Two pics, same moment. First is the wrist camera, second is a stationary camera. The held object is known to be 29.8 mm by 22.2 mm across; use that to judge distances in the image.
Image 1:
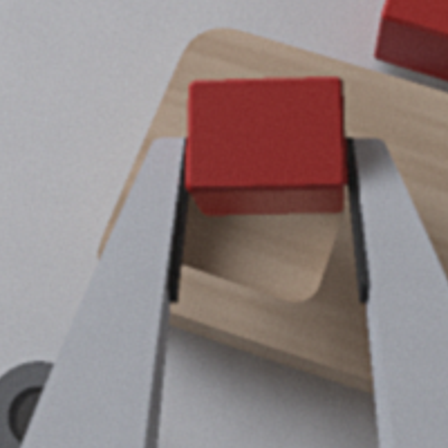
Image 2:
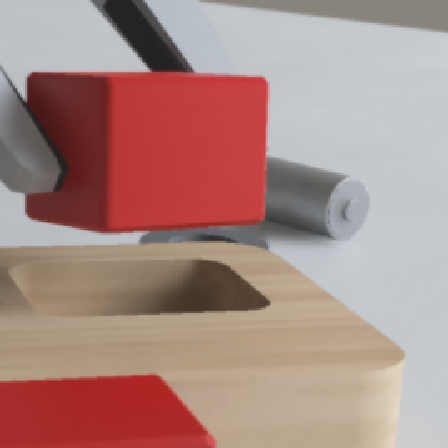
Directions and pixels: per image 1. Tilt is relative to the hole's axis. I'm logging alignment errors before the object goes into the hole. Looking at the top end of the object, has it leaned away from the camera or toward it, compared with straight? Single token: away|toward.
toward
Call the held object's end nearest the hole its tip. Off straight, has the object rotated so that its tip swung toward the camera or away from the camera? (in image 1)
Away from the camera
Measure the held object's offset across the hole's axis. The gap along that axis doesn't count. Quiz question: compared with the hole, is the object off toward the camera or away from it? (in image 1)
Away from it
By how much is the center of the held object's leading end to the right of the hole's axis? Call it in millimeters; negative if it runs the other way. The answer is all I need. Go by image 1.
5.1
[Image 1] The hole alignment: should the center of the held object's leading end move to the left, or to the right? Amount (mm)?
5.1 mm left
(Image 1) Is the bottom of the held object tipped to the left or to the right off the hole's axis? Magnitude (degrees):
3 deg right
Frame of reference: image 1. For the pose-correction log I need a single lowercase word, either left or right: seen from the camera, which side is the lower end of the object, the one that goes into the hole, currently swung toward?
right
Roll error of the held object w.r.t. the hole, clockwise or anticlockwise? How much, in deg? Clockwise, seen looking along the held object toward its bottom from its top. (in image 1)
19 deg anticlockwise
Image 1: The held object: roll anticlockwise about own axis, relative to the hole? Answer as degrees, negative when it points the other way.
19
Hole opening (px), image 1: (251, 218)
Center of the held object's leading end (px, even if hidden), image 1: (272, 163)
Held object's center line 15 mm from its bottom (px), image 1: (267, 142)
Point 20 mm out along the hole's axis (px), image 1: (248, 185)
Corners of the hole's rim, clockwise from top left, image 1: (196, 134), (353, 184), (310, 308), (147, 252)
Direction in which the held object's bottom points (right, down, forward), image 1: [0.06, 0.28, 0.96]
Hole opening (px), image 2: (136, 286)
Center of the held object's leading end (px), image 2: (144, 221)
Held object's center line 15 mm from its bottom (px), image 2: (146, 120)
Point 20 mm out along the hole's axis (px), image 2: (142, 161)
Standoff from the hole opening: 12.7 mm
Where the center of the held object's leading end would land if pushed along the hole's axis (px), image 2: (140, 302)
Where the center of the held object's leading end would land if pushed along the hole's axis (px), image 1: (272, 185)
